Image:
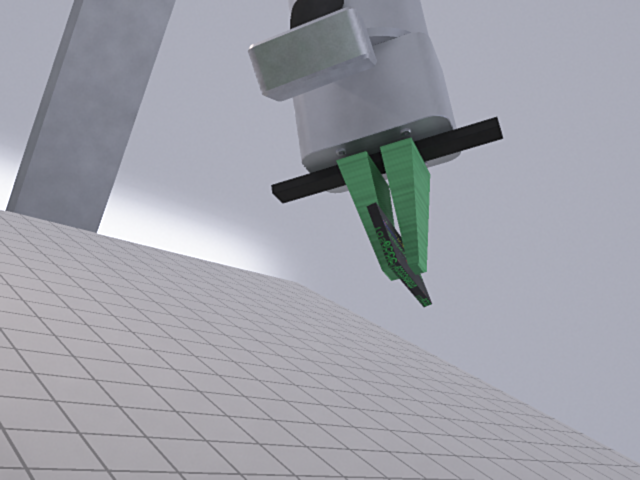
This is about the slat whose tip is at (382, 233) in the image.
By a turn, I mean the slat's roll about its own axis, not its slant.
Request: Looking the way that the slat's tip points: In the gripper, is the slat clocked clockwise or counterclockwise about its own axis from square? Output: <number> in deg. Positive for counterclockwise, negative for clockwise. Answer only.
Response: -9
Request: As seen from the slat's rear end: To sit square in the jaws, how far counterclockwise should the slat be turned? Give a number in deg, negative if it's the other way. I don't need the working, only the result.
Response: 9
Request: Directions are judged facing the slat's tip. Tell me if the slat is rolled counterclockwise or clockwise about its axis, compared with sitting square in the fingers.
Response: counterclockwise
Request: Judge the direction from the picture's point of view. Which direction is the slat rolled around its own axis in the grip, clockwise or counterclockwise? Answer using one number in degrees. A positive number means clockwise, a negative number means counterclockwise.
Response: -9
